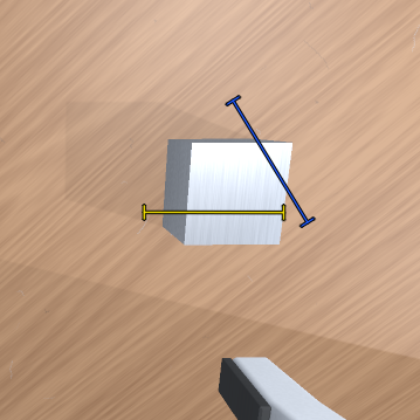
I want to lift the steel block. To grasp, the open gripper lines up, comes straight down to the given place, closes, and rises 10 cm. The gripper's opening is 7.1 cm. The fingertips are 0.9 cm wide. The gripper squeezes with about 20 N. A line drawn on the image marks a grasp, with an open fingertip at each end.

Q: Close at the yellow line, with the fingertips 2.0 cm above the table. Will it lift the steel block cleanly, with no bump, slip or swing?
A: Yes.
